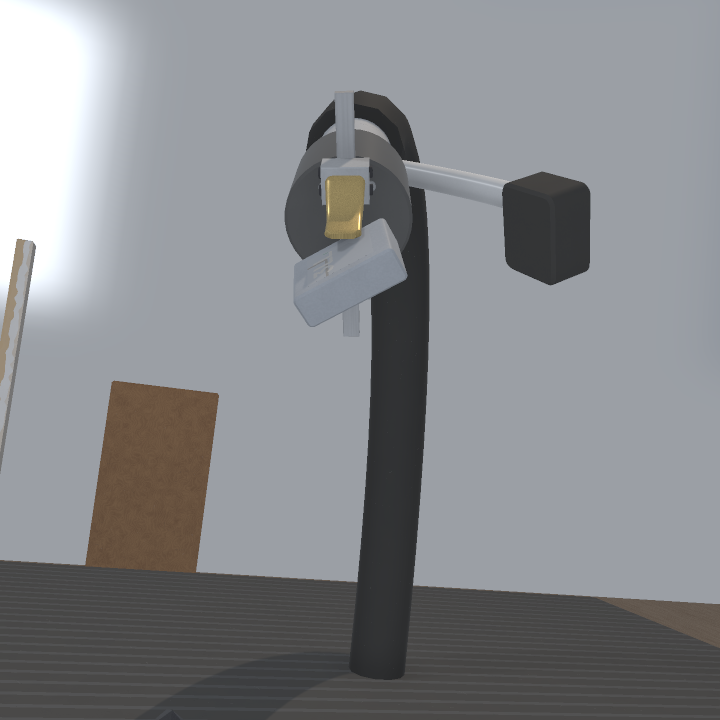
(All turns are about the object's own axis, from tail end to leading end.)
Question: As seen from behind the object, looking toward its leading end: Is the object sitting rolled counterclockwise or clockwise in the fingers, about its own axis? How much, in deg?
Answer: clockwise, 27°
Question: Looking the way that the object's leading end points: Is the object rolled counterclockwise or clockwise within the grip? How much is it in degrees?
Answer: clockwise, 27°
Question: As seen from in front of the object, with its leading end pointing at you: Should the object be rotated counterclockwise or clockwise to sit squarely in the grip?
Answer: clockwise
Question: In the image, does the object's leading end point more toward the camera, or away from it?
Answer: toward
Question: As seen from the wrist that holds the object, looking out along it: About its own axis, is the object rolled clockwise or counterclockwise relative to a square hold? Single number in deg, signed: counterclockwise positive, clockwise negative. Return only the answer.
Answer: -27
